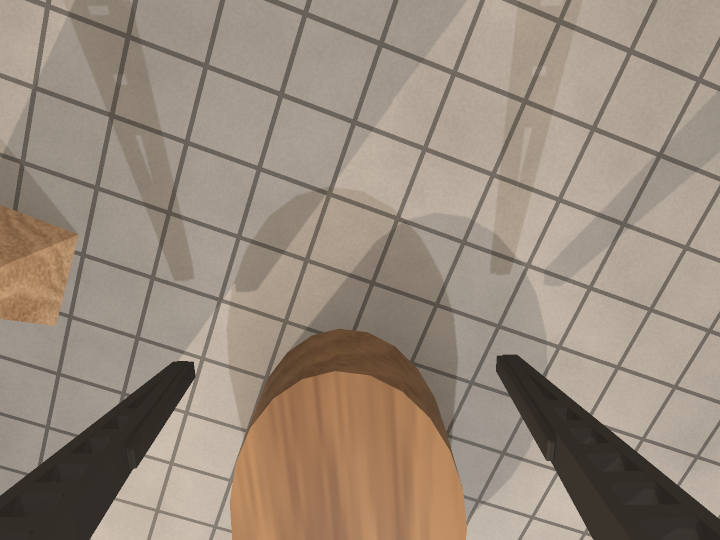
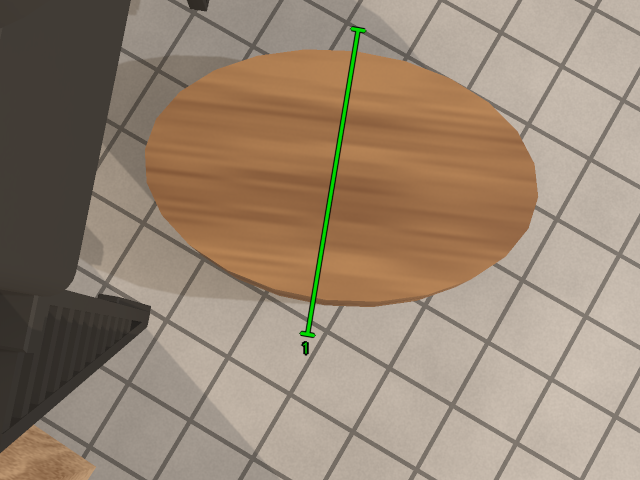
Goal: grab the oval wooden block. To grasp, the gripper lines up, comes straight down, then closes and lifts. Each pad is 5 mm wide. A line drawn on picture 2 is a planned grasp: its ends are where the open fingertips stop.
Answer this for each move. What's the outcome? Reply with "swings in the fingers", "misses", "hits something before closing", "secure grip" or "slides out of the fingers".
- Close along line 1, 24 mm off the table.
secure grip
